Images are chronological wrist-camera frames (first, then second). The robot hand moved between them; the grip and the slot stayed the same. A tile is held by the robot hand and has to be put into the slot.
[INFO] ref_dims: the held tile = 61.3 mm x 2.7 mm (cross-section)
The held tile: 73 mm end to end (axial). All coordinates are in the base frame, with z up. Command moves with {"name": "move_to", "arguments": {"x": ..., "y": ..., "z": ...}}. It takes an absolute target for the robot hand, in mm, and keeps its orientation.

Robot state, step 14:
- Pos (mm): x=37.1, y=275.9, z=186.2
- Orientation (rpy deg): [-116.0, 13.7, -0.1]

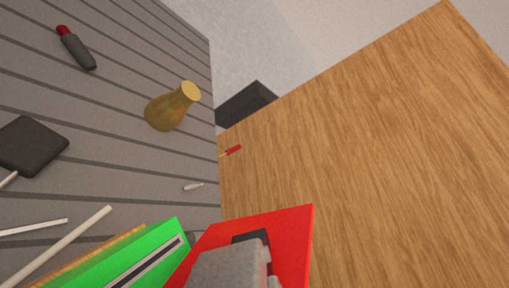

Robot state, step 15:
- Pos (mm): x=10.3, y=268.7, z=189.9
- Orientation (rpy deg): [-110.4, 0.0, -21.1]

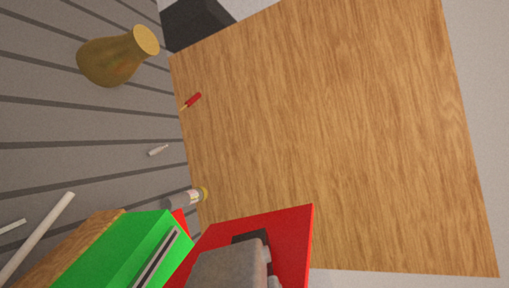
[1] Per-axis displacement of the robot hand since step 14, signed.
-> x=-26.8, y=-7.2, z=3.7
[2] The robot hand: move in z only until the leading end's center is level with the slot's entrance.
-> {"name": "move_to", "arguments": {"x": 10.3, "y": 268.7, "z": 150.1}}
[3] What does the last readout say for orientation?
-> [-110.4, 0.0, -21.1]
